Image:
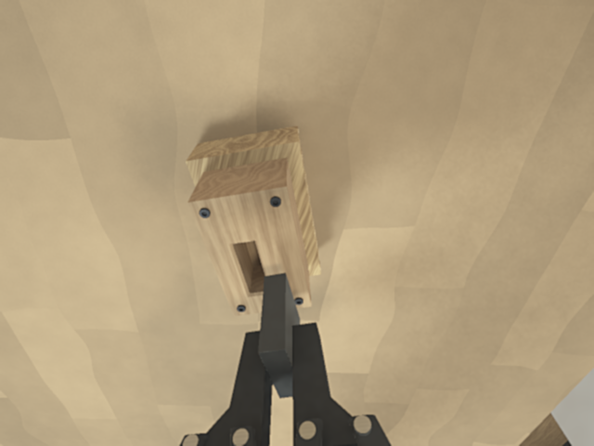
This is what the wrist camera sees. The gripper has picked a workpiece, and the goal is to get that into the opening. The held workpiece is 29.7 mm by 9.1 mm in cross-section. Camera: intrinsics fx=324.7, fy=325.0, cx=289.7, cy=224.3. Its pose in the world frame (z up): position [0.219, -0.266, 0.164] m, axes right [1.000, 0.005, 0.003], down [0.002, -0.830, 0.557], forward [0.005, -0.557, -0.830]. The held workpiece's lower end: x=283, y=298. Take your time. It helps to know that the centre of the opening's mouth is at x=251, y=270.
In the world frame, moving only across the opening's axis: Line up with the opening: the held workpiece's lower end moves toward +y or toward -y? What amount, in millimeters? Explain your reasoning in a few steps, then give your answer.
Move to the right ≈ -15.0 mm, along [1.00, -0.09, 0.00]
Move away from the viewer ≈ -4.4 mm, along [-0.09, -1.00, 0.00]
y: -15.0 × -0.09 + -4.4 × -1.0 = 5.8 mm
Answer: +y, 5.8 mm
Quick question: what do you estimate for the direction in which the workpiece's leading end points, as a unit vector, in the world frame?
[-0.01, 0.02, -1.00]
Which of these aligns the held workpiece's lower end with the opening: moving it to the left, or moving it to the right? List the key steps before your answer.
Leading end at x=283, y=298, opening at x=251, y=270
Gap along the axis ≈ 11.7 mm
Pushed straight in, it lands at x=283, y=279
Its miss has a component of 32.4 px to the right
Scale that way ≈ 2.17 px/mm
Offset = 32.4 / 2.17 = 14.9 mm
Answer: Left
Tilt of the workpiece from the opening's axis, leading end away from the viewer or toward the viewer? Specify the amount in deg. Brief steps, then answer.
Leading end at x=283, y=298
30 mm back along its center line: x=282, y=361
If it were straight, that would be at x=281, y=360
The difference has a component of 1.0 px away from the viewer
At about 1.66 px/mm, that's 1.0 / 1.66 = 0.6 mm
Its back end leans asin(0.6 / 30) = 1° that way, so its leading end points toward the viewer
Answer: Toward, 1°
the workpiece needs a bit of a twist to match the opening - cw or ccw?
cw
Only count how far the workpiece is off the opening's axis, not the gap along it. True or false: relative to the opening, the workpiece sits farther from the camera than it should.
True
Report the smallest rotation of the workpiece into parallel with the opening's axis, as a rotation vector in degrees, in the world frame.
[-1, 0, 0]
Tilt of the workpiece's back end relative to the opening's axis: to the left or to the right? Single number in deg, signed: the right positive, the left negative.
0
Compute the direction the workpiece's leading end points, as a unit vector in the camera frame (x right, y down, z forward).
[-0.01, -0.57, 0.82]
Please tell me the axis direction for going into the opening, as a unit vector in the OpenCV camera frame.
[0.00, -0.56, 0.83]
